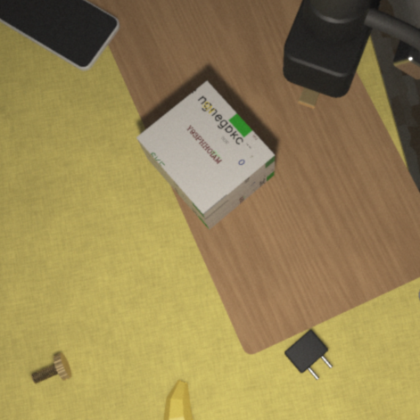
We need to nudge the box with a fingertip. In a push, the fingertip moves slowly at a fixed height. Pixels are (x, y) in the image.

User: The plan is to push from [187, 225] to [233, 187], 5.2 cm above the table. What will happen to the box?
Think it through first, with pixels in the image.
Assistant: In the image, it goes mostly right.
The center of mass is at [208, 157]. Projected to the push's height, it's at [207, 153].
The push's line passes below the center of mass.
Pushing right, below the center of mass, turns it counterclockwise.
Answer: It slides, and turns counterclockwise by about 35° (seen from above).
